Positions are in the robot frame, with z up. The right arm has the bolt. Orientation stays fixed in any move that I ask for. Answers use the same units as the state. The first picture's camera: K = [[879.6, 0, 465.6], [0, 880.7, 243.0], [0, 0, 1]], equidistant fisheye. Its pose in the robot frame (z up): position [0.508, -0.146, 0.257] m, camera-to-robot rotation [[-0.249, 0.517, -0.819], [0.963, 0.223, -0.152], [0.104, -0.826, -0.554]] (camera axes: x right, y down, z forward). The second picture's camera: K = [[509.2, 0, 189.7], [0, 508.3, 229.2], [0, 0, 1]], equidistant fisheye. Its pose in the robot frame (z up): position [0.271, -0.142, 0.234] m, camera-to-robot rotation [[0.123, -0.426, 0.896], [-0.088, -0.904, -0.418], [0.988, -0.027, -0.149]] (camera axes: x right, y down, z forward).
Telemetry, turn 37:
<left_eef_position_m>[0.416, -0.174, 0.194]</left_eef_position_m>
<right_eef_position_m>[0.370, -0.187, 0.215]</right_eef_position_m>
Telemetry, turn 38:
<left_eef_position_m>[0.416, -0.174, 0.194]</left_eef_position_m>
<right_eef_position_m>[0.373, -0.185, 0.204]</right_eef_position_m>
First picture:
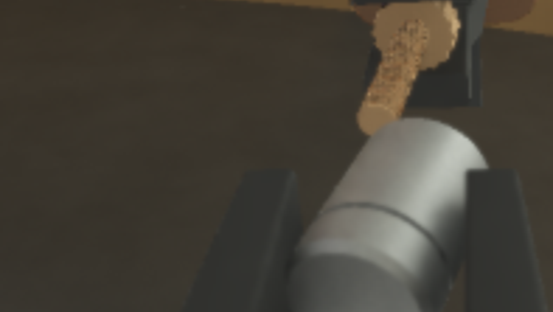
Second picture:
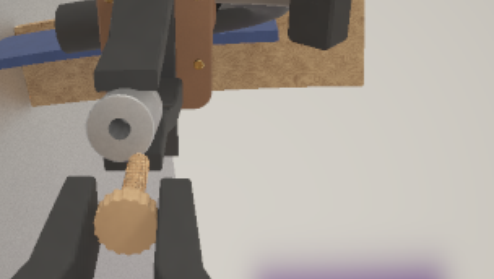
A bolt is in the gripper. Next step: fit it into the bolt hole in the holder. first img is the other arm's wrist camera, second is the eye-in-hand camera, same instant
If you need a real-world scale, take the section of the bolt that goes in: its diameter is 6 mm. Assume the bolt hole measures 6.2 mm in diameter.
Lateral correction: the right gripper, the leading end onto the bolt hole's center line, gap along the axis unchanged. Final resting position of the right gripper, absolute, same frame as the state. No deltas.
[0.373, -0.176, 0.199]
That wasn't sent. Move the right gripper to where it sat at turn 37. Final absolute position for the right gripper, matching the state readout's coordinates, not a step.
[0.370, -0.187, 0.215]
